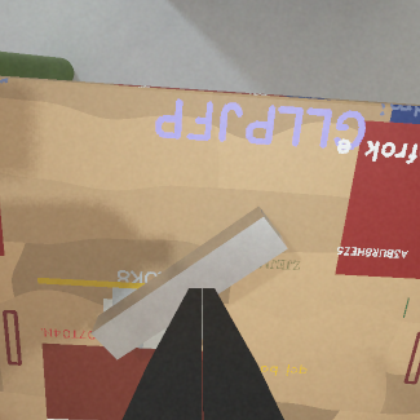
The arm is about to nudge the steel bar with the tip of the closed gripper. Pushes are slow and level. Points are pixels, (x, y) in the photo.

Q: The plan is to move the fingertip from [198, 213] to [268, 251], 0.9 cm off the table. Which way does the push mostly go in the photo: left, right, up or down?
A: right

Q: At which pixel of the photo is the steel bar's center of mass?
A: [186, 284]

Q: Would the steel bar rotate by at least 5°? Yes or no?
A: Yes
